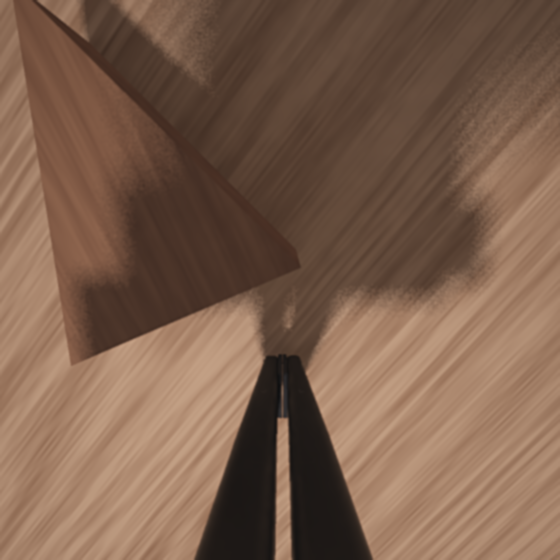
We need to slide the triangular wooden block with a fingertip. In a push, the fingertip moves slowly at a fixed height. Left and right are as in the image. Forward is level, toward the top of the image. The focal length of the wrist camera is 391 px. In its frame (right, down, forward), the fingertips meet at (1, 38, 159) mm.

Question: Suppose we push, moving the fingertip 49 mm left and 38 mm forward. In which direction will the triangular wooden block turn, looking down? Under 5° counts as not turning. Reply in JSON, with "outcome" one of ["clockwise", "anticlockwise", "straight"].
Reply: {"outcome": "clockwise"}
